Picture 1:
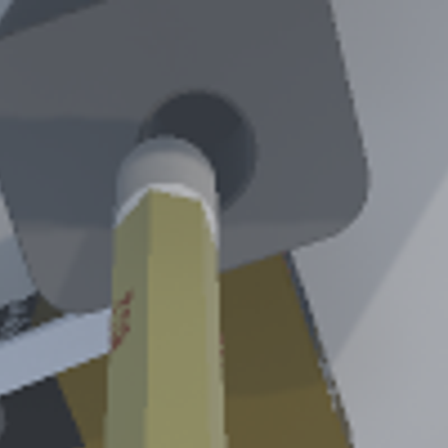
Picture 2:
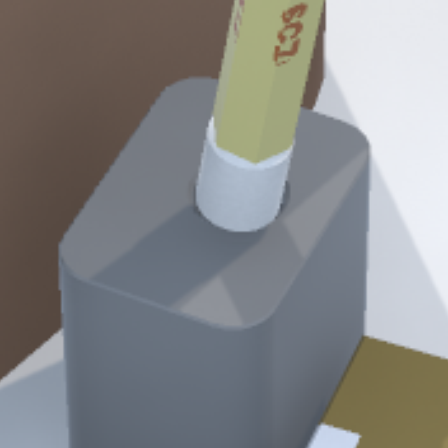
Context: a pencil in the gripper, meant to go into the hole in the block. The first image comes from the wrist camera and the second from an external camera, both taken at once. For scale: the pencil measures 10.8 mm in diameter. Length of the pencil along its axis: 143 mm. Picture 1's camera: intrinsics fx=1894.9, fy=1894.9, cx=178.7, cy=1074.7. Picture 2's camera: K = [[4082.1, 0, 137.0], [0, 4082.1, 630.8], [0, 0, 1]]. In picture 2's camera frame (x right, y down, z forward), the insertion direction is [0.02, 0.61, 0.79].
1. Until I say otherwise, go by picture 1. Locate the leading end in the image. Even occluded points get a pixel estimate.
(166, 185)

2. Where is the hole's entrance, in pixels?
(196, 154)

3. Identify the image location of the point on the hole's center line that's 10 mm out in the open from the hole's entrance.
(194, 174)

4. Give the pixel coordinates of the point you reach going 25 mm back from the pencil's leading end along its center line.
(166, 285)

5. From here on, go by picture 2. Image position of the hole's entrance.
(238, 192)

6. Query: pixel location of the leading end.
(236, 203)

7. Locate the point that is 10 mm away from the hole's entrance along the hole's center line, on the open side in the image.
(238, 136)

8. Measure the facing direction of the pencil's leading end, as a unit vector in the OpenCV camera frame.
[-0.11, 0.54, 0.83]

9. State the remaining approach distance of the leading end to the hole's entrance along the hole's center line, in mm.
2.5 mm

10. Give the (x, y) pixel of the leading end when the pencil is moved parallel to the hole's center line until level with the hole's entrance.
(236, 216)

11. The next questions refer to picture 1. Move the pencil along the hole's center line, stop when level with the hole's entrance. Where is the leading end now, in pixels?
(166, 180)

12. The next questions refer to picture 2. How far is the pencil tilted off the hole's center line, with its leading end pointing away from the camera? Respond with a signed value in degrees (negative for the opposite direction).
4.8

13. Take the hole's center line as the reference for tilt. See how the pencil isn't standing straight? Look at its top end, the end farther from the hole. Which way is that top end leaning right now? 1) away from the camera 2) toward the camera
2

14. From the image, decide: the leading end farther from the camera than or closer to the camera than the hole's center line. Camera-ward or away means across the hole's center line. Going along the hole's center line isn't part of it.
Closer

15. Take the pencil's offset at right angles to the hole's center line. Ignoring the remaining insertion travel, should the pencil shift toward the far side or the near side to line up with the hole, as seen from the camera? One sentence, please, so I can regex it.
It should shift toward the far side.

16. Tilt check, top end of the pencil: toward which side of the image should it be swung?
Left

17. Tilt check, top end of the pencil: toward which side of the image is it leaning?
Right

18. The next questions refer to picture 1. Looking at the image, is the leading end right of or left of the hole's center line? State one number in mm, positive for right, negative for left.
-3.2

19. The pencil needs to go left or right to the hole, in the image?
Right
